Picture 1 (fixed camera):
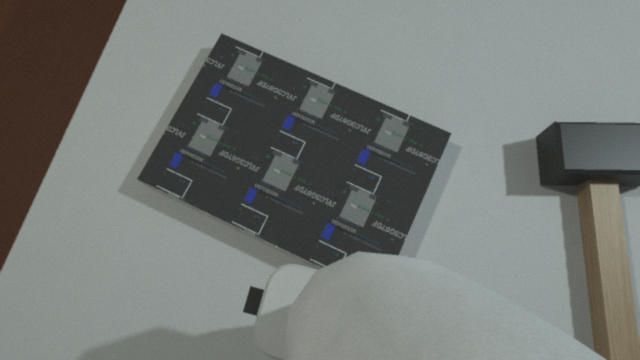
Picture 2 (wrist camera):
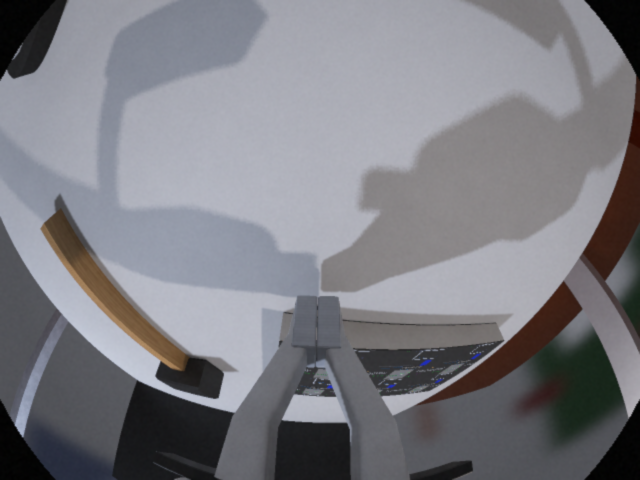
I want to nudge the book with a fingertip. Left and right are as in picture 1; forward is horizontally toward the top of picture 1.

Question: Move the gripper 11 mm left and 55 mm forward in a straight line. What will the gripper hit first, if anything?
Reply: The book
